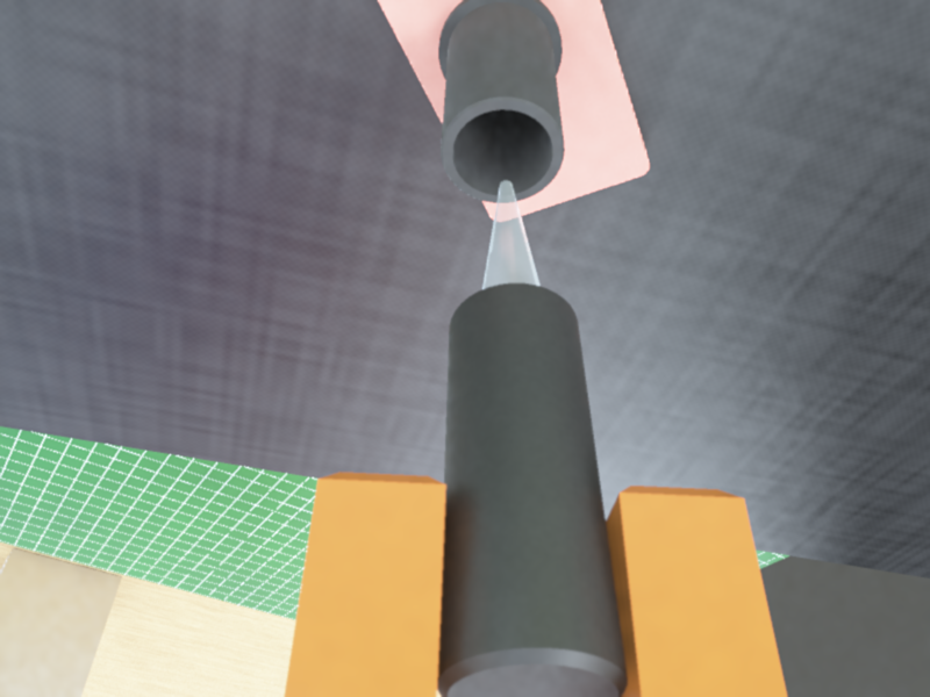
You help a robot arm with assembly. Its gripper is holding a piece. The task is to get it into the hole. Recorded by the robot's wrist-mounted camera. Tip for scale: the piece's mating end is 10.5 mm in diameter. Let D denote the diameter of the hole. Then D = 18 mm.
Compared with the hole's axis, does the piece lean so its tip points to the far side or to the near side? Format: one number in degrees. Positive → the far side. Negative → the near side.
3
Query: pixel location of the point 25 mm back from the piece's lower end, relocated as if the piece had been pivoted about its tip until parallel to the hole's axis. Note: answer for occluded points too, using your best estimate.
(508, 283)
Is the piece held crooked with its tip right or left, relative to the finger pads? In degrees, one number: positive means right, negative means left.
0
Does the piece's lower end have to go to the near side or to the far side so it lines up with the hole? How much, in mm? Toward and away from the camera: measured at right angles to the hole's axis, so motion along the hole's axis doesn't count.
2.0 mm to the near side
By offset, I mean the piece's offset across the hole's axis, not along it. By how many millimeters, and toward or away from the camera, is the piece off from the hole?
2.0 mm away from the camera.
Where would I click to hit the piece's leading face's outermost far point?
(506, 190)
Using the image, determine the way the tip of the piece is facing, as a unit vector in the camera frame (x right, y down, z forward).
[0.01, -0.71, 0.70]
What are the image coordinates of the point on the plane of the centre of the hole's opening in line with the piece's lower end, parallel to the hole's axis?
(505, 164)
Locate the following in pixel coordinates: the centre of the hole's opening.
(502, 154)
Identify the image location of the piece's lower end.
(505, 185)
